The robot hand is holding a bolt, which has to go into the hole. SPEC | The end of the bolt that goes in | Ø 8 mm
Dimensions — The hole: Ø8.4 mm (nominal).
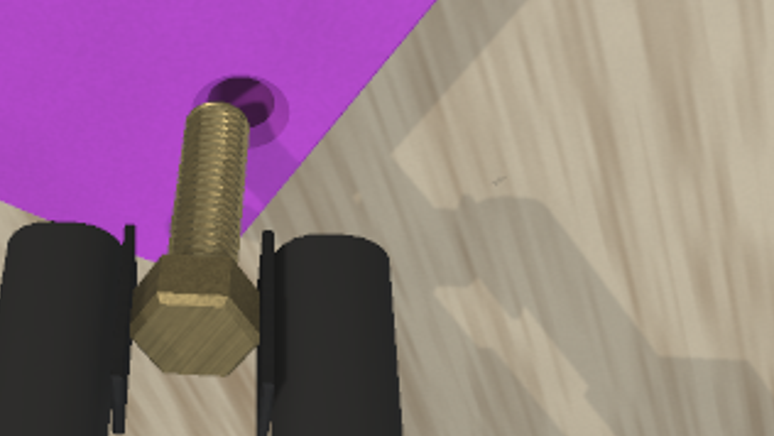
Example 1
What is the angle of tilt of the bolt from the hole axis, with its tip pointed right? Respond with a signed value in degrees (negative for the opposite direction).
2.9
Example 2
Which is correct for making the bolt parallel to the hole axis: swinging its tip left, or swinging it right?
Left
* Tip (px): (217, 124)
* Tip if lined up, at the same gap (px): (240, 120)
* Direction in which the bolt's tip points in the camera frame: [0.09, -0.65, 0.75]
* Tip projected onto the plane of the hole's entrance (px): (217, 116)
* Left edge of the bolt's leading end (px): (186, 122)
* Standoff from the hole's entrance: 1.5 mm
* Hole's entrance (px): (240, 112)
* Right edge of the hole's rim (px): (274, 113)
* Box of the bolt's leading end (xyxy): [186, 100, 248, 147]
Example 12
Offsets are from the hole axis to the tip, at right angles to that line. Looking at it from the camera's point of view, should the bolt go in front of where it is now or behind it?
front
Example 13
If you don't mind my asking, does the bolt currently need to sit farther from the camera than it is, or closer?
closer
